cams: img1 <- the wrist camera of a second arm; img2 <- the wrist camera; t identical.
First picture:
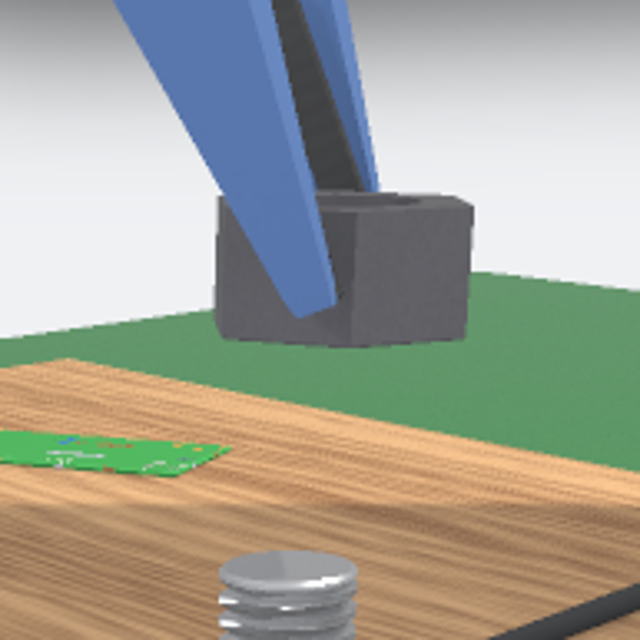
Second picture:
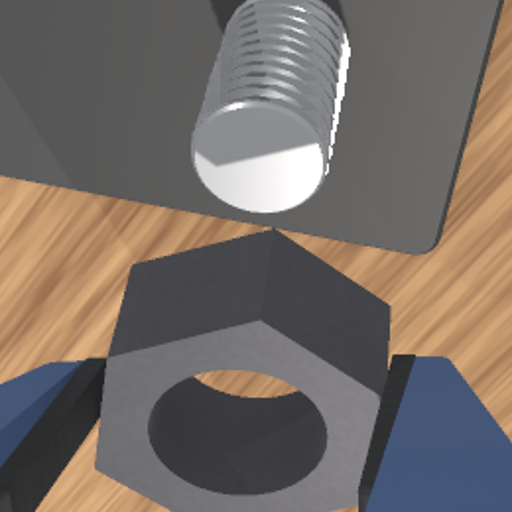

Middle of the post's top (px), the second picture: (258, 160)
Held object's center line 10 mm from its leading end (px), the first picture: (340, 235)
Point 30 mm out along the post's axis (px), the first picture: (292, 292)
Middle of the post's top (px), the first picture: (288, 565)
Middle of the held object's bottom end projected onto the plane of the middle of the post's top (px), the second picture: (285, 192)
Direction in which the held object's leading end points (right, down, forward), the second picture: [-0.04, -0.60, 0.80]
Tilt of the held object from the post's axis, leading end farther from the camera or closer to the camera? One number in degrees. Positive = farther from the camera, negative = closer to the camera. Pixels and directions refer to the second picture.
-1
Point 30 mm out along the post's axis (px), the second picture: (216, 334)
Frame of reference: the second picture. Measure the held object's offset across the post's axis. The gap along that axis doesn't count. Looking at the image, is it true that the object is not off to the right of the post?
No
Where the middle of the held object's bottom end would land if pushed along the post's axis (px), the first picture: (330, 562)
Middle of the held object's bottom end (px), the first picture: (335, 330)
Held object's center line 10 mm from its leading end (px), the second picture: (242, 407)
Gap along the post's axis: 25.6 mm
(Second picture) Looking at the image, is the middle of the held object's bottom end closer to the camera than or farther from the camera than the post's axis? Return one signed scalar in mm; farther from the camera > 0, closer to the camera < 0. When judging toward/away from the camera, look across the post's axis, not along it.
+3.4
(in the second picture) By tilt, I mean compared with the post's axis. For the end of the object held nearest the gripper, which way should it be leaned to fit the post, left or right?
left
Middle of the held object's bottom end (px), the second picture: (253, 338)
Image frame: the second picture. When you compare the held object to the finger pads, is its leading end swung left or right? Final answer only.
Left
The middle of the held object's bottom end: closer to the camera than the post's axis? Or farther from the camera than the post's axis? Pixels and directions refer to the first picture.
Farther
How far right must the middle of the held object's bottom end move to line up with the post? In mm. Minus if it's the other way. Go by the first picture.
-4.7
